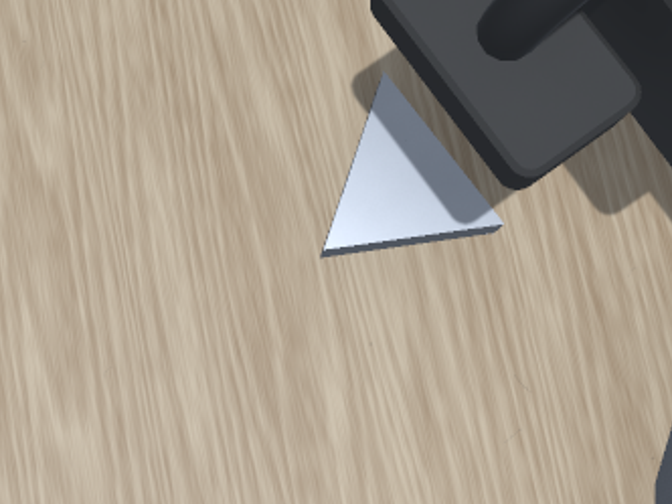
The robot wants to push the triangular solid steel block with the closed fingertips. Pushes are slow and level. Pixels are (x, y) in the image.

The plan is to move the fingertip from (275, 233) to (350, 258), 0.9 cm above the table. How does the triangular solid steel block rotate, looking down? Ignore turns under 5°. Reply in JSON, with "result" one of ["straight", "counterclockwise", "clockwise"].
{"result": "counterclockwise"}
